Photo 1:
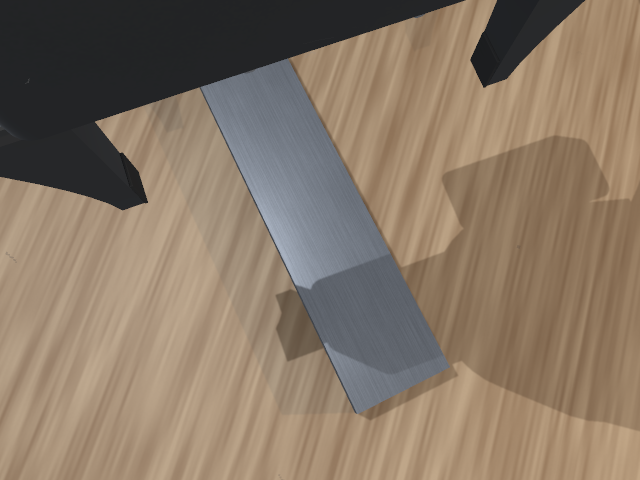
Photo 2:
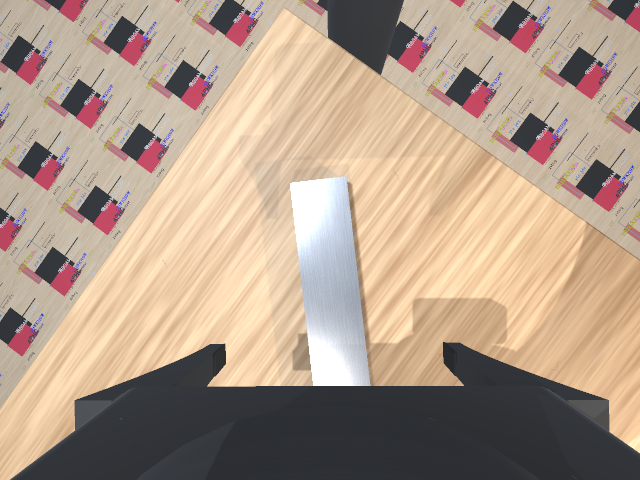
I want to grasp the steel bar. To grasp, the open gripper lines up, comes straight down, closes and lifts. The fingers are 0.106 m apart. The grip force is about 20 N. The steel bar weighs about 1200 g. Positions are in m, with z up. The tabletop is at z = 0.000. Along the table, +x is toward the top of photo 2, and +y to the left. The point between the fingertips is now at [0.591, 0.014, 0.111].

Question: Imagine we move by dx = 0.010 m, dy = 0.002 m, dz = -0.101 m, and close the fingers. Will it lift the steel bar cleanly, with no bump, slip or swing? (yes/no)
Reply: yes

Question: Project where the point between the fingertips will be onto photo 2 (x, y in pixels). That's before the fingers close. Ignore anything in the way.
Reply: [329, 295]

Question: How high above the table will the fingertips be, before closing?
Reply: 0.010 m
